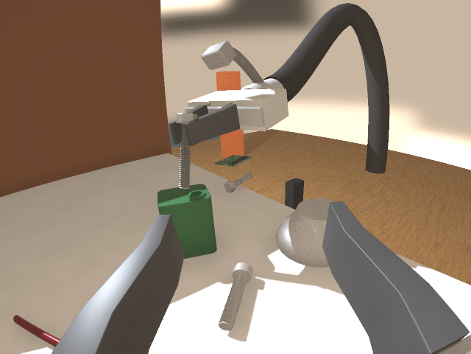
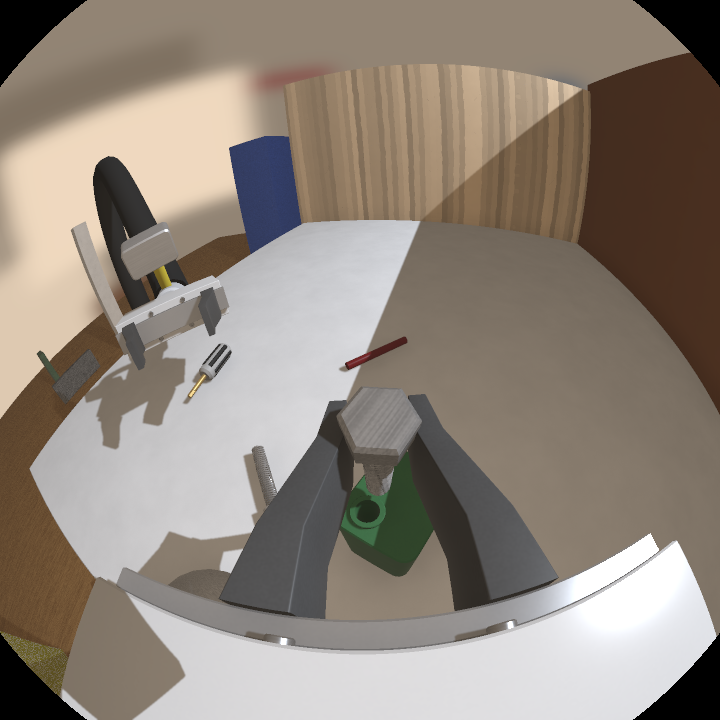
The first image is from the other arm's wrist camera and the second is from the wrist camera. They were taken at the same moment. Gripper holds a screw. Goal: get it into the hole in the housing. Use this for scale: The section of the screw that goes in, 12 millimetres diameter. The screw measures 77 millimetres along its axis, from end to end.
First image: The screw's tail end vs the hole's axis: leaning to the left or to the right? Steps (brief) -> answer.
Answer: Bottom at x=184, y=187
50 mm back along its center line: x=185, y=140
If it were straight, that would be at x=178, y=141
The difference has a component of 7.5 px to the right
At about 0.99 px/mm, that's 7.5 / 0.99 = 7.6 mm
Its tail end leans asin(7.6 / 50) = 9° that way, so its bottom points to the left
Final answer: right
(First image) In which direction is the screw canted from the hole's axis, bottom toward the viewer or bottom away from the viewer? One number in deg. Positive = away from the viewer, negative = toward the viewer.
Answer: -9
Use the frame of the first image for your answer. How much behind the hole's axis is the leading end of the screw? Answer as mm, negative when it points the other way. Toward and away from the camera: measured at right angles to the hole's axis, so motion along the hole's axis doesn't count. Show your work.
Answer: The first image: bottom at x=184, y=187, hole at x=196, y=193
The second image: bottom at x=378, y=484, hole at x=367, y=511
Let g be the gap along the axis, d the offset away from the first image's camera, and s the offset to the right in the first image
s ≈ -12.2 mm
In the first image it looks 7.4 mm out along the axis: 0.92 g + 0.39 d + 0.01 s = 7.4
In the second image it looks 12.2 mm out along the axis: 0.33 g - 0.69 d - 0.64 s = 12.2
Solving: g = 9.0 mm, d = -2.0 mm
Final answer: -2.0
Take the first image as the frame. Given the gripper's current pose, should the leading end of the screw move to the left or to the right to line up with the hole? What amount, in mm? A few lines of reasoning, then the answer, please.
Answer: Bottom at x=184, y=187, hole at x=196, y=193
Gap along the axis ≈ 9.0 mm
Pushed straight in, it lands at x=185, y=195
Its miss has a component of 11.3 px to the left
Scale that way ≈ 0.93 px/mm
Offset = 11.3 / 0.93 = 12.2 mm
Final answer: 12.2 mm right
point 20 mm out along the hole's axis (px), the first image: x=194, y=175
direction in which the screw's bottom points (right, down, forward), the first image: [-0.06, 0.98, 0.16]
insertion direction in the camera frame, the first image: [0.06, 0.94, 0.34]
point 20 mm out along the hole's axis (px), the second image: x=364, y=496
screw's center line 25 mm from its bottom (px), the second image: x=378, y=471
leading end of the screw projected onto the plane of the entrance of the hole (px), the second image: x=378, y=491
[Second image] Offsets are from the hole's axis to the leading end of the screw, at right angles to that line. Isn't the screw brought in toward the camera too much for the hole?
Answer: No
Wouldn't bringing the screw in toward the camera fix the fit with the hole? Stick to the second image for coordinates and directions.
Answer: Yes
